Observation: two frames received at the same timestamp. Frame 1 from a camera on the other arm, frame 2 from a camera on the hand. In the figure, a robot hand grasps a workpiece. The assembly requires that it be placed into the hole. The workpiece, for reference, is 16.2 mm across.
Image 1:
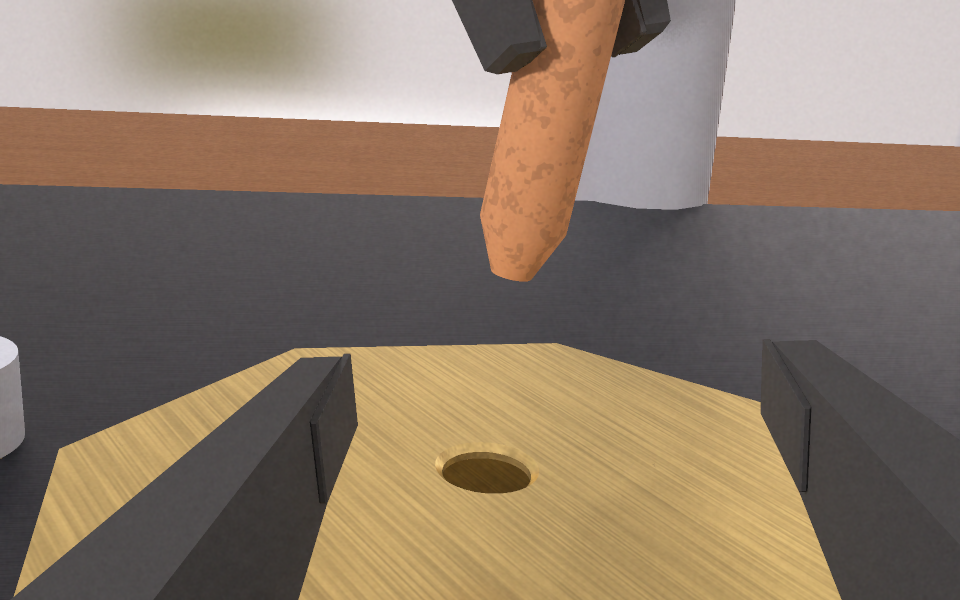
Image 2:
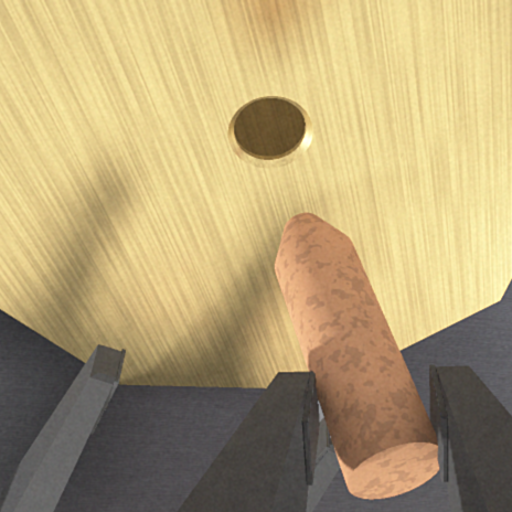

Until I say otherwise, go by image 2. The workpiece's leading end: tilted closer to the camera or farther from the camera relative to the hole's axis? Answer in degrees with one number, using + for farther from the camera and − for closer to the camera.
-2
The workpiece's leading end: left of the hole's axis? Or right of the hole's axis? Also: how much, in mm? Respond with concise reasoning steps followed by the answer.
Leading end at [302, 227], hole at [270, 133]
Gap along the axis ≈ 37.9 mm
Pushed straight in, it lands at [284, 120]
Its miss has a component of 15.5 px right
Scale that way ≈ 4.24 px/mm
Offset = 15.5 / 4.24 = 3.7 mm
So: 3.7 mm right
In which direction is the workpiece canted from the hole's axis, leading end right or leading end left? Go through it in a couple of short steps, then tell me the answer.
Leading end at [302, 227]
50 mm back along its center line: [379, 428]
If it were straight, that would be at [337, 431]
The difference has a component of 42.9 px right
At about 6.13 px/mm, that's 42.9 / 6.13 = 7.0 mm
Its back end leans asin(7.0 / 50) = 8° that way, so its leading end points left
So: left
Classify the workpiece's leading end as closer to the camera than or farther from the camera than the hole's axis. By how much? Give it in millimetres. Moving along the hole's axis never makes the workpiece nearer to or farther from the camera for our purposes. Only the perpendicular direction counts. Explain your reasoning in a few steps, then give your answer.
Image 2: leading end at [302, 227], hole at [270, 133]
Image 1: leading end at [511, 274], hole at [487, 466]
Let g be the gap along the axis, d the offset away from image 2's camera, and s the offset to the right in image 2
s ≈ 3.7 mm
In image 2 it looks 19.1 mm out along the axis: 0.57 g + 0.82 d - 0.01 s = 19.1
In image 1 it looks 35.5 mm out along the axis: 0.88 g - 0.4 d + 0.26 s = 35.5
Solving: g = 37.9 mm, d = -3.0 mm
So: 3.0 mm closer
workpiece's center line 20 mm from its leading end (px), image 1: [536, 169]
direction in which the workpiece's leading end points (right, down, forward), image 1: [-0.21, 0.93, 0.29]
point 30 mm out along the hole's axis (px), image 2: [282, 215]
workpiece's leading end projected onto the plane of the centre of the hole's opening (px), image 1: [495, 456]
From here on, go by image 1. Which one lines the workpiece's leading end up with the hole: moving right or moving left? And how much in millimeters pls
1.4 mm left
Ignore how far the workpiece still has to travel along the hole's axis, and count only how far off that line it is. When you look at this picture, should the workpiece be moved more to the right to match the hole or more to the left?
left
